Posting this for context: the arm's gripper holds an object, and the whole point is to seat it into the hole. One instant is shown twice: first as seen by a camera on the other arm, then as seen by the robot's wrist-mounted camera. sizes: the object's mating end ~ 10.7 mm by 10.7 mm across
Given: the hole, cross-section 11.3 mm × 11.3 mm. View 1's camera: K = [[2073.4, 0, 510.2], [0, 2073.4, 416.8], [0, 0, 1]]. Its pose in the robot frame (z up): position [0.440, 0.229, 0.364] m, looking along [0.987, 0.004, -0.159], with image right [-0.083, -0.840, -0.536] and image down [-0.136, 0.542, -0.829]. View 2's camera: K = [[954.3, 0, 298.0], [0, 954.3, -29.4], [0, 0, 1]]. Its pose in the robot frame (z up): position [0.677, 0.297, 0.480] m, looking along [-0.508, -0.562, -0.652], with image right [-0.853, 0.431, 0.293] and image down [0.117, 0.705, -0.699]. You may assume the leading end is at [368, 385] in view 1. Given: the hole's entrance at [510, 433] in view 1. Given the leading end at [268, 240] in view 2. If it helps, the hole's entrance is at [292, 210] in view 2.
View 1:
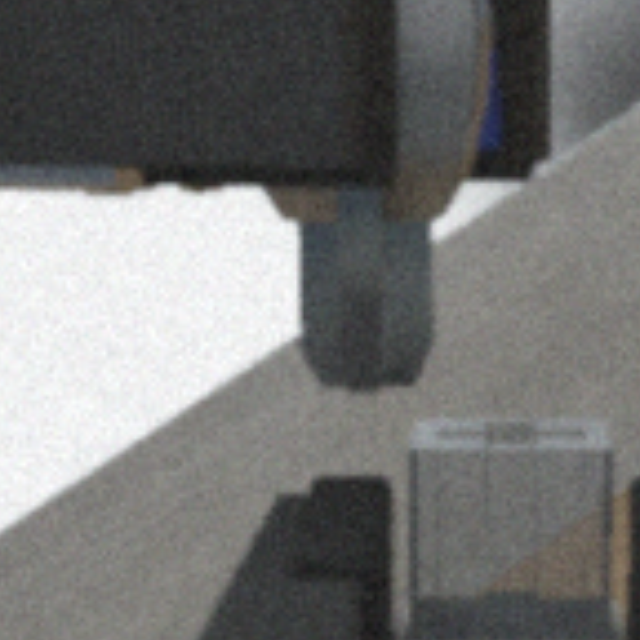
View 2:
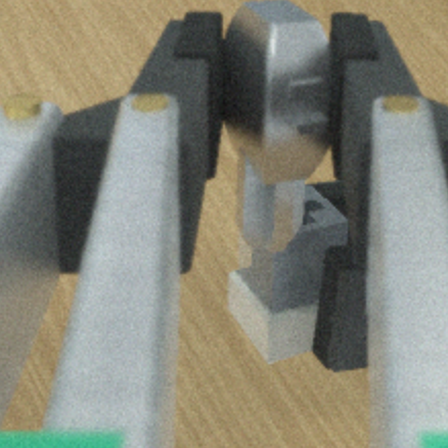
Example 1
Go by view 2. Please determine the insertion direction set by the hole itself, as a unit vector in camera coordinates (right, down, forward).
[-0.02, 0.97, 0.25]

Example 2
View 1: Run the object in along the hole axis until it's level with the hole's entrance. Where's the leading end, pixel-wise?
[369, 415]

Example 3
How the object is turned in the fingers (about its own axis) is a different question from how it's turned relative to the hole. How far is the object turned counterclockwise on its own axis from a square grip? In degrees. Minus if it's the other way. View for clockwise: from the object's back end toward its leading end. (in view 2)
24

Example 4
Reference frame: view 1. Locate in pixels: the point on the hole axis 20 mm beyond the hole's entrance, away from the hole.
[510, 168]

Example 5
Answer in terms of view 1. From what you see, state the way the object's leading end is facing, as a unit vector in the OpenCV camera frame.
[0.01, 0.98, 0.17]

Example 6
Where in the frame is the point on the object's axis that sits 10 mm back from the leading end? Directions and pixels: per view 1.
[366, 262]

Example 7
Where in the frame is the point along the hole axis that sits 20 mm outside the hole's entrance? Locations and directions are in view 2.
[294, 106]

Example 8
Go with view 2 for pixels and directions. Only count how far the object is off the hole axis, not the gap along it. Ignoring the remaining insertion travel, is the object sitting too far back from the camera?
No.

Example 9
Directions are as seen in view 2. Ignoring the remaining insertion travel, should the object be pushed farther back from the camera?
Yes.

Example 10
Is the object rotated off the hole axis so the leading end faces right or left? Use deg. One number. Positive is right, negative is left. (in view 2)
-2

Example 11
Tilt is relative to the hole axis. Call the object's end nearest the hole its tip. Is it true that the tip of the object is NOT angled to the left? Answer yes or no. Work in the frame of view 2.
no

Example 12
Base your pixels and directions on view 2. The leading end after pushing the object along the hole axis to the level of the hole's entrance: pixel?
[268, 253]

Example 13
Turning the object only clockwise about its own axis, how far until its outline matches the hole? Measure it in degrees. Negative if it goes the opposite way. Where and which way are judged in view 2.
-2

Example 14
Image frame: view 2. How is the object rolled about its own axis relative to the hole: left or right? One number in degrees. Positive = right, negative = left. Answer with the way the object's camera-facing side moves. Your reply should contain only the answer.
-2

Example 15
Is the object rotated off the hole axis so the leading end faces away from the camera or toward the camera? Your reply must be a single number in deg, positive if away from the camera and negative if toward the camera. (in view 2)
-1

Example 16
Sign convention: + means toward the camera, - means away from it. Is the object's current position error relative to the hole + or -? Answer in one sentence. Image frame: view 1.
The error is -.
